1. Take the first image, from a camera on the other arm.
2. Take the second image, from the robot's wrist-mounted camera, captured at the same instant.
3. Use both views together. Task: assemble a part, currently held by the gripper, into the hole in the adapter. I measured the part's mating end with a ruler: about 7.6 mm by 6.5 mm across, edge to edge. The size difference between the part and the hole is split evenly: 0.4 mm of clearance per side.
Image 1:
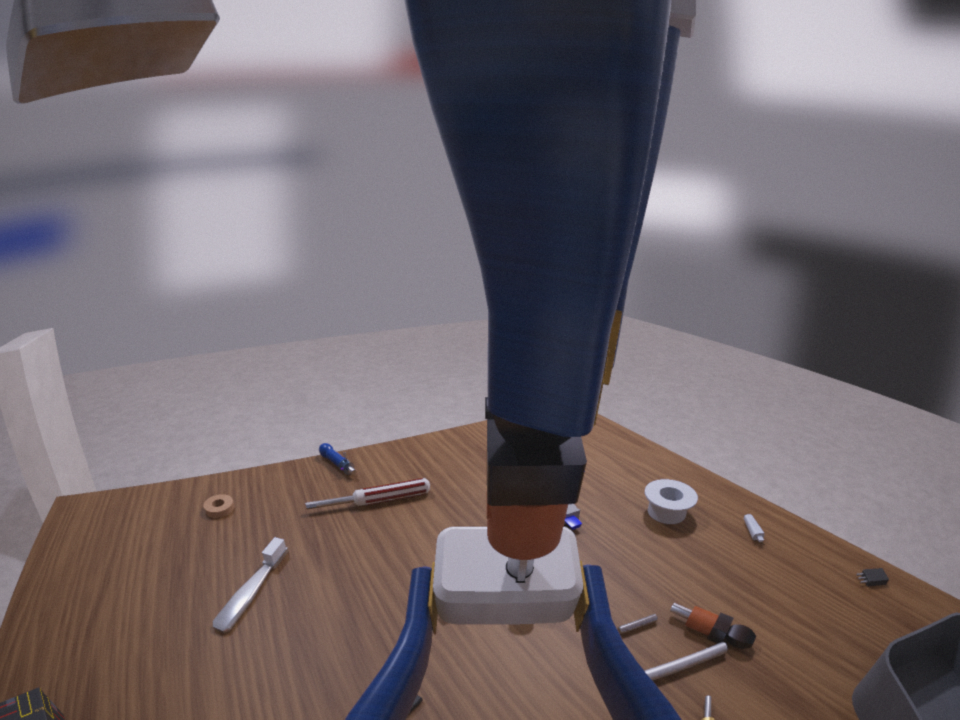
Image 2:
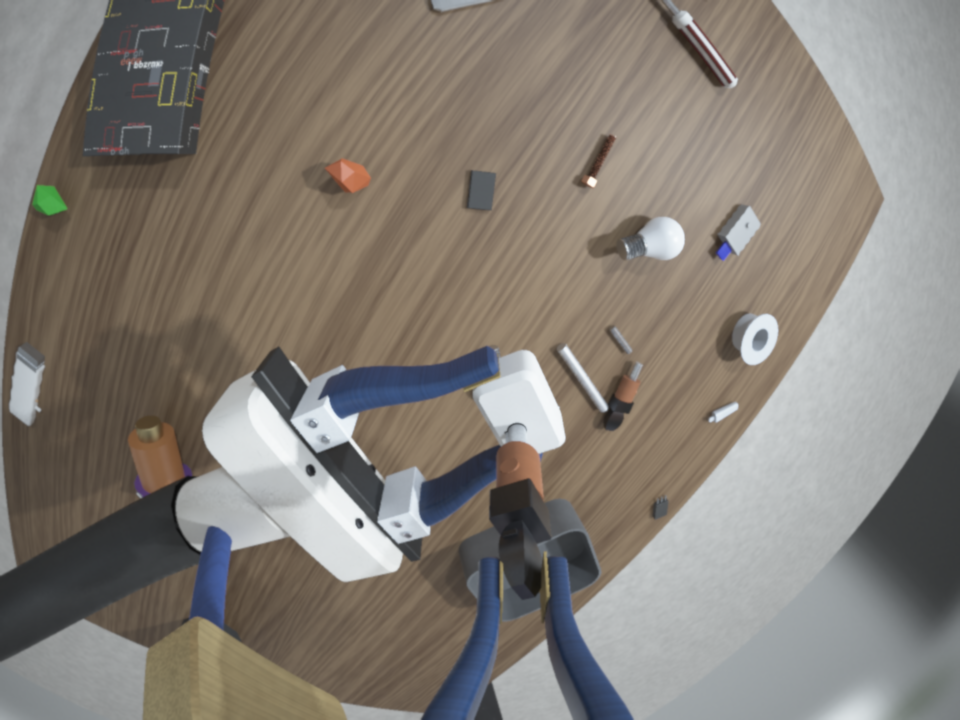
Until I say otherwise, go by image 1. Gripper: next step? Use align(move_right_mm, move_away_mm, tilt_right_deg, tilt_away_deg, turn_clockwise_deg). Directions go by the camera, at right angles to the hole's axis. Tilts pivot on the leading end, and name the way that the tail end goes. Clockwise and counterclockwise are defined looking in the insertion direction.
align(-0.1, 0.0, 0, 0, 0)
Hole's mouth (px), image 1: (519, 567)
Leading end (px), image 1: (520, 567)
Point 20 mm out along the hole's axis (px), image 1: (525, 521)
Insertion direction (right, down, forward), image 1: [0.00, 0.84, 0.54]
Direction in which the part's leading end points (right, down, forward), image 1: [0.00, 0.84, 0.54]
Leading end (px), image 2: (517, 430)
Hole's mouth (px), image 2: (516, 430)
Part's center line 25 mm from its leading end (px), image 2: (519, 480)
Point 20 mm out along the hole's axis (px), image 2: (518, 468)
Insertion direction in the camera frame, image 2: [0.04, -0.51, 0.86]
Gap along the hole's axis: 0 mm
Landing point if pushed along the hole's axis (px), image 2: (517, 430)
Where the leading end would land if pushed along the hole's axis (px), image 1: (520, 567)
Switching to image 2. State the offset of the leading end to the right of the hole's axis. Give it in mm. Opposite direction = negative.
0
